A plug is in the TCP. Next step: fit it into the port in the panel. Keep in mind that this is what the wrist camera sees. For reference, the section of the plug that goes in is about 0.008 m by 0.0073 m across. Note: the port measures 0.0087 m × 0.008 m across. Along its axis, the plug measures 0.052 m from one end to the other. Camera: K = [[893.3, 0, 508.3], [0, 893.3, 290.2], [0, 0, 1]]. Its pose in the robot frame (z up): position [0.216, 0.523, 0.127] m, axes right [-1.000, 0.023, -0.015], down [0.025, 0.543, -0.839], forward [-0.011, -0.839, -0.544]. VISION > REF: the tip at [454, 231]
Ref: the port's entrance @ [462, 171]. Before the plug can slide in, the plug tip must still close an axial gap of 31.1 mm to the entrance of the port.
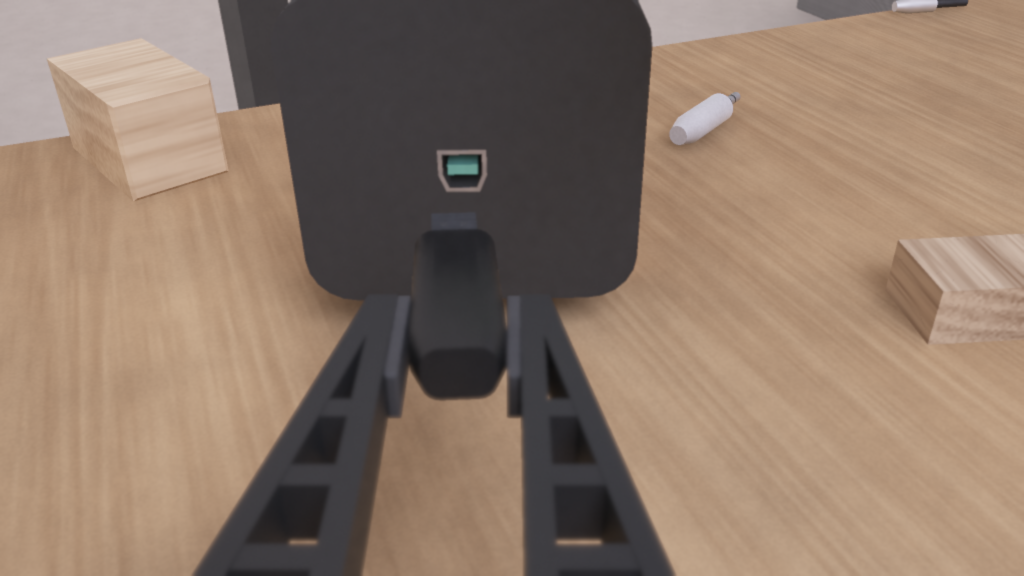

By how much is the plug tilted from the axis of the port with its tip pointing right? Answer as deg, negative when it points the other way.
-3
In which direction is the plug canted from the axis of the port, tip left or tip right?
Left
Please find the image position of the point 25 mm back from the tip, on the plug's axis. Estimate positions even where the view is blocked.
[456, 288]
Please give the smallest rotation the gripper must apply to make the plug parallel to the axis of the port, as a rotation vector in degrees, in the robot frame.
[-8, 0, -4]
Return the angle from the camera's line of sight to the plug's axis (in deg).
21
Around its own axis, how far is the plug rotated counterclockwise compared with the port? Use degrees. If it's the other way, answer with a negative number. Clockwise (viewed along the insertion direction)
-1
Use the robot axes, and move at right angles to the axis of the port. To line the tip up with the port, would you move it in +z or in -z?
-z
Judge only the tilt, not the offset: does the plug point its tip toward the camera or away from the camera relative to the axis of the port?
Away
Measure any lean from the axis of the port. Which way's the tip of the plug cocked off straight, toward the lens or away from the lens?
Away
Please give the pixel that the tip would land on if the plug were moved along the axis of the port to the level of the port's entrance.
[461, 160]
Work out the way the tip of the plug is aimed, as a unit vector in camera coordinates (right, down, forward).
[-0.07, -0.42, 0.90]
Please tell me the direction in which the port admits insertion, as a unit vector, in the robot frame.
[-0.02, -1.00, 0.00]
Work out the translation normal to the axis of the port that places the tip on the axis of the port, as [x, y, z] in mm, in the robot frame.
[-0.1, 0.0, -2.5]
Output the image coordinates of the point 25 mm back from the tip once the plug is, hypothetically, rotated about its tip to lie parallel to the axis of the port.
[446, 306]
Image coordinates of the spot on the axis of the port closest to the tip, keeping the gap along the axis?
[455, 243]
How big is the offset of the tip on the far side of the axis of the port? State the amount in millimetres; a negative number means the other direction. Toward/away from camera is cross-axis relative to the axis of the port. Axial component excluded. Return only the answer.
-2.5
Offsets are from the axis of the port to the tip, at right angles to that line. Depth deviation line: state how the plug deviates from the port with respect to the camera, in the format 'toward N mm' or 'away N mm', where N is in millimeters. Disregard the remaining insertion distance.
toward 2.5 mm
